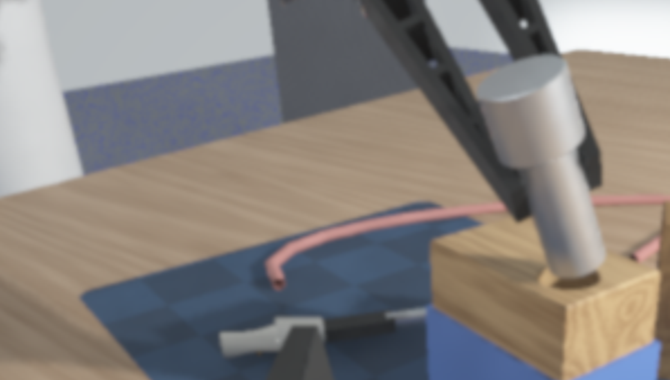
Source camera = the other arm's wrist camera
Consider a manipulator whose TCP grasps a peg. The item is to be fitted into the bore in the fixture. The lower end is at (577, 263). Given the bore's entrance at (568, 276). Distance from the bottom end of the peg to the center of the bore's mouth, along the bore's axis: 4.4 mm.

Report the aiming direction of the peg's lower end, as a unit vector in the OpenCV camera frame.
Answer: [0.32, 0.74, 0.59]
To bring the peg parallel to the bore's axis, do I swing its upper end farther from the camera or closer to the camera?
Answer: farther
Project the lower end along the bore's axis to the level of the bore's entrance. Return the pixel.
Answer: (577, 275)
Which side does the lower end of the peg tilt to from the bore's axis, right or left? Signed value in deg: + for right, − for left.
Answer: +17
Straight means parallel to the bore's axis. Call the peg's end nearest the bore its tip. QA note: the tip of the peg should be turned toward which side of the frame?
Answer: Left
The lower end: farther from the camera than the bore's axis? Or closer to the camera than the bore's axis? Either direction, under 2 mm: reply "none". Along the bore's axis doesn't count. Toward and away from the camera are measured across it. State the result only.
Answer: none
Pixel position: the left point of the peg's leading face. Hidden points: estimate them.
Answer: (553, 267)
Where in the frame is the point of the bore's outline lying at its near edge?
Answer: (567, 289)
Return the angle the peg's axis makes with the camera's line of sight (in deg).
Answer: 56°
